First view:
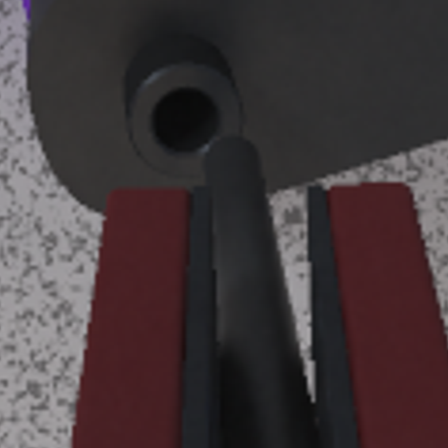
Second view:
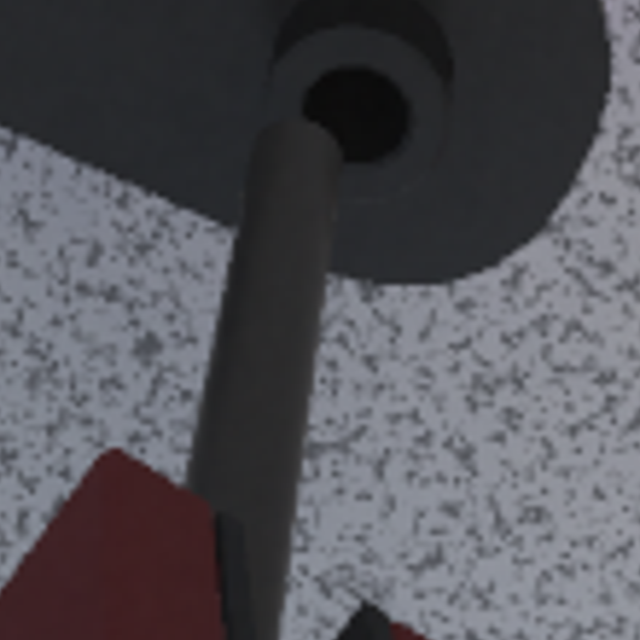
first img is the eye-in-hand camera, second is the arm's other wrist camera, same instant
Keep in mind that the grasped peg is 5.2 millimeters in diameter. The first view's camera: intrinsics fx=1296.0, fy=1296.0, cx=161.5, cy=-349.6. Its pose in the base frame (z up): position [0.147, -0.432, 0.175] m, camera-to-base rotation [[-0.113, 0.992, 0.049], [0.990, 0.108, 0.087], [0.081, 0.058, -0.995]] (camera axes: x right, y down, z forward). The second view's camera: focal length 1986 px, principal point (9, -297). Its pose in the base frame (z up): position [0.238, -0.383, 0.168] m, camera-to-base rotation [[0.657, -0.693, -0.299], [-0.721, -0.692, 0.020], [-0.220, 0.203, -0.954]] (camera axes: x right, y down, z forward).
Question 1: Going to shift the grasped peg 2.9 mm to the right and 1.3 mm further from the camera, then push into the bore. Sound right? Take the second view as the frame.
Not yet. Swing the grasped peg's tail end 10 degrees nearer to the camera, pivoting on its leading end. Then make that move, and guide it straight in.
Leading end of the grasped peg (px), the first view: (232, 164)
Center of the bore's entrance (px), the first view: (186, 122)
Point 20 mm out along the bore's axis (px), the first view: (210, 225)
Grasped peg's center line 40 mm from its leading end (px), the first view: (261, 373)
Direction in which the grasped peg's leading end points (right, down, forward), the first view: [0.01, 0.09, 1.00]
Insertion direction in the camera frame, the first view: [-0.08, -0.06, 1.00]
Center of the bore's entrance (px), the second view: (355, 117)
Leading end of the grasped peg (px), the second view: (297, 157)
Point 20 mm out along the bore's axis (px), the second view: (333, 274)
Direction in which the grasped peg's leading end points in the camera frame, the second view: [0.23, -0.37, 0.90]
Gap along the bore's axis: 10.0 mm
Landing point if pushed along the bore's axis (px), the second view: (310, 89)
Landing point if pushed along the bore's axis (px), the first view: (218, 118)
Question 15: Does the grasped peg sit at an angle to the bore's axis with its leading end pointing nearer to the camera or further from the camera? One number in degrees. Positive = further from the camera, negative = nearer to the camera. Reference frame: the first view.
9
